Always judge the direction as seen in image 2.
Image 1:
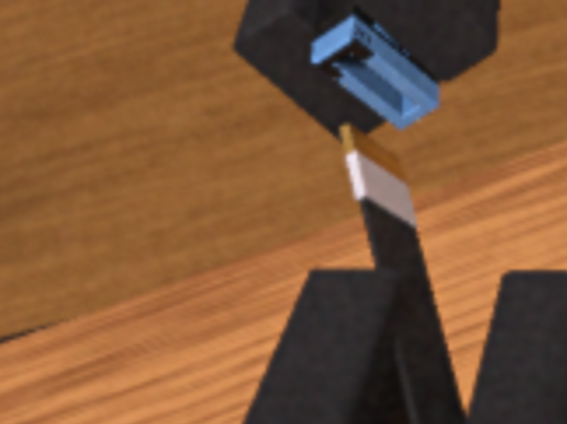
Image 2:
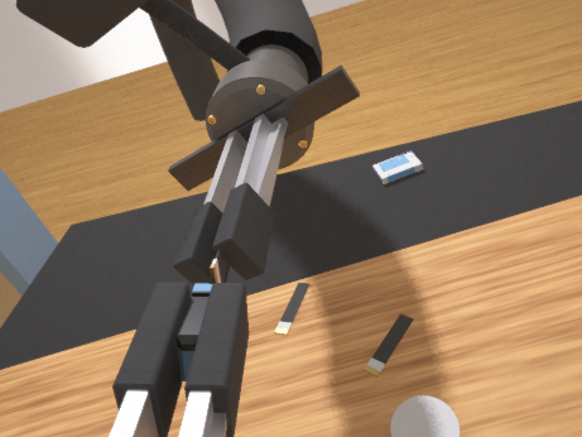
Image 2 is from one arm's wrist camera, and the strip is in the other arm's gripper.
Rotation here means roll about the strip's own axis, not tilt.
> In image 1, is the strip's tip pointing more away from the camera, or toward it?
Away
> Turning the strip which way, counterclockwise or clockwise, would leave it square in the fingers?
Counterclockwise
